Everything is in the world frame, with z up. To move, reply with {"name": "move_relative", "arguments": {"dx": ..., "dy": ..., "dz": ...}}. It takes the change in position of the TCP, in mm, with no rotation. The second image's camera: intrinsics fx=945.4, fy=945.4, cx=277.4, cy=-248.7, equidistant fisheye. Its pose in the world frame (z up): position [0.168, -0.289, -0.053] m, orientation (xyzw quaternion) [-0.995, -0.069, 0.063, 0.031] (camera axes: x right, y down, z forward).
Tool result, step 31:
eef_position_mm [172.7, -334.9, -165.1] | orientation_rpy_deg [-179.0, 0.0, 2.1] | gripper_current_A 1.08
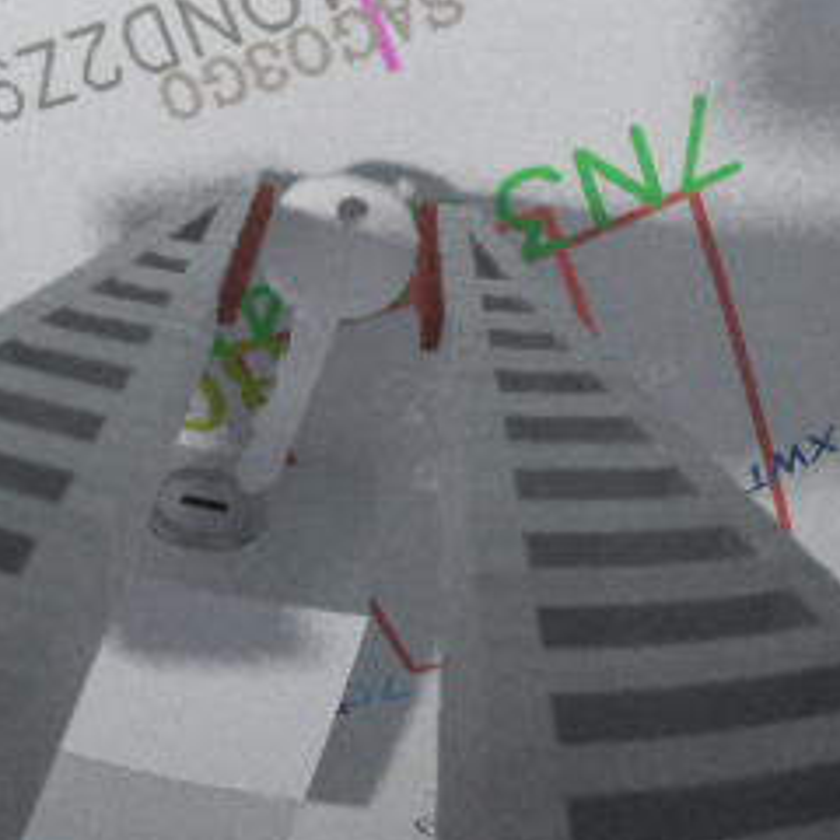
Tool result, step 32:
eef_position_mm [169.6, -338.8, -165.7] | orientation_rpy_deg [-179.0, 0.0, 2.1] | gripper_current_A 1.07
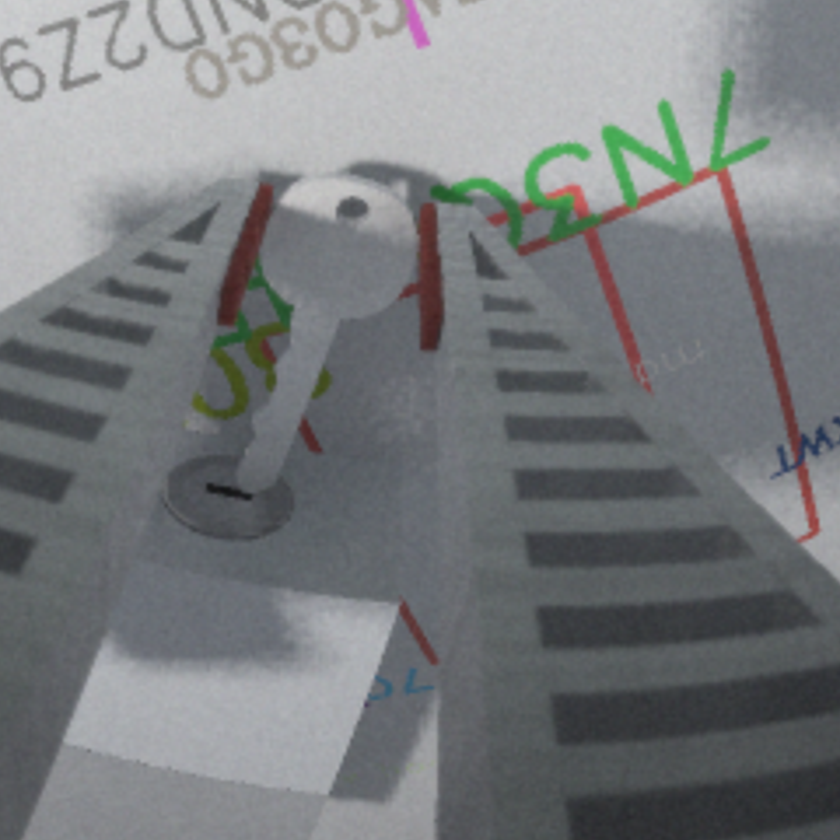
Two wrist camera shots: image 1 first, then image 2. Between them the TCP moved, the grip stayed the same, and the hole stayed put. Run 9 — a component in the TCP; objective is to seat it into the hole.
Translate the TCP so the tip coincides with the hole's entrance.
{"name": "move_relative", "arguments": {"dx": -2.3, "dy": -0.3, "dz": 1.1}}
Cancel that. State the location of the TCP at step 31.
[172.7, -334.9, -165.1]
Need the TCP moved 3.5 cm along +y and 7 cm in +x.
{"name": "move_relative", "arguments": {"dx": 70.0, "dy": 35.0, "dz": 0.0}}
